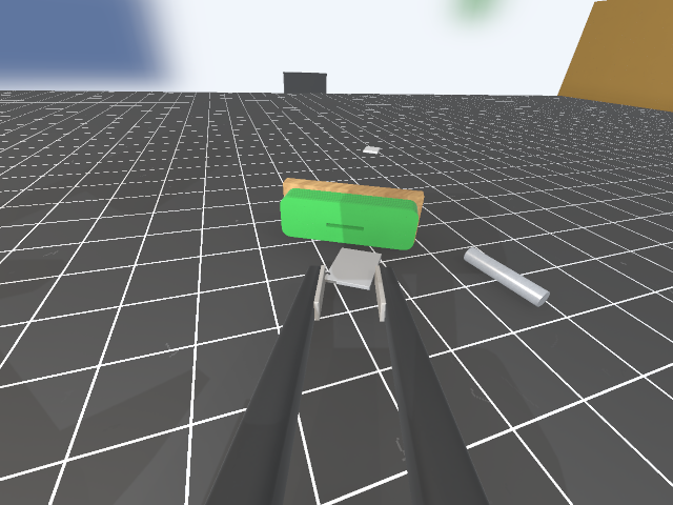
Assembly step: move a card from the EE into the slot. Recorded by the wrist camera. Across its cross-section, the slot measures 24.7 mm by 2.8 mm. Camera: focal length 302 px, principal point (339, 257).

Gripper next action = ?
Swing the card's rear end 8° to the right, pivoting on its leading end. Roll it 3° clockwise, as seen from its rear end. Shift the card 14 mm to the left. Then slide it straight in.
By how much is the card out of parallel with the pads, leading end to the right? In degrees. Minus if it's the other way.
+15
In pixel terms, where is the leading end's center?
(361, 252)
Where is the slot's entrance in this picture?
(344, 226)
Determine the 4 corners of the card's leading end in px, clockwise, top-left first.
(341, 247), (381, 253), (381, 256), (341, 250)
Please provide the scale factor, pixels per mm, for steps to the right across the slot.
1.5
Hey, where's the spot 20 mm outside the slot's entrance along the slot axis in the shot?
(340, 242)
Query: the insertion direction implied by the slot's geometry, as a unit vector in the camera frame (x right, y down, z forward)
[0.16, -0.55, 0.82]
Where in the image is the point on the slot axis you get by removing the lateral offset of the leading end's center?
(339, 246)
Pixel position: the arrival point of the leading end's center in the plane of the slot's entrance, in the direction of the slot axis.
(365, 231)
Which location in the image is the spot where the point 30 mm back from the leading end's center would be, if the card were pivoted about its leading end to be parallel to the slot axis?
(355, 283)
